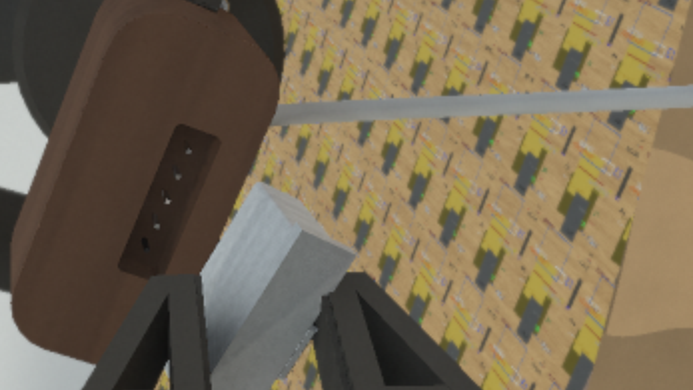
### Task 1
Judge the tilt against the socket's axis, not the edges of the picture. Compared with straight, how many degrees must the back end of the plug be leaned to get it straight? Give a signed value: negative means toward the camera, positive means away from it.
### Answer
-6°
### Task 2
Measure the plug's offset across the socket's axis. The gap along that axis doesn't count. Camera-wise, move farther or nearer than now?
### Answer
Farther
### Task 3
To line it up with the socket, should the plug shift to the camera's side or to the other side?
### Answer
the other side
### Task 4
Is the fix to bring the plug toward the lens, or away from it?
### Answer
Away from the lens, 5.0 mm.
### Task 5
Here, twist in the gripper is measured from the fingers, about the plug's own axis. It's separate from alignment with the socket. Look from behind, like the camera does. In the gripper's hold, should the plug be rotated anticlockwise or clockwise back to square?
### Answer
It should be rotated anticlockwise by 31 degrees.
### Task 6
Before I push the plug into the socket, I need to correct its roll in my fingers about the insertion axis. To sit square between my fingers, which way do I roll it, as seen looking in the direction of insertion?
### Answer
Counterclockwise
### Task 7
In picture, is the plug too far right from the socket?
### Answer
Yes
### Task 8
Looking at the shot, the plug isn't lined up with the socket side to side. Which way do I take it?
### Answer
Left
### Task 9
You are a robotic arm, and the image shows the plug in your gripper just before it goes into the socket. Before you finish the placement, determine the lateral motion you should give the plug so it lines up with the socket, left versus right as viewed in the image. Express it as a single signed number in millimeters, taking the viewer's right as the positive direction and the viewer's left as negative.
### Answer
-4.1 mm
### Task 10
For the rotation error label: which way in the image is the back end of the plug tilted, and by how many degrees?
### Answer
Right, 5°
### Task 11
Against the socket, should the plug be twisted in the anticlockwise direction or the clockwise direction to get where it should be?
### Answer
anticlockwise
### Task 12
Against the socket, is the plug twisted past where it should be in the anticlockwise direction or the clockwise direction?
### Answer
clockwise
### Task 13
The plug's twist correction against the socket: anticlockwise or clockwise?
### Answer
The twist correction is anticlockwise.
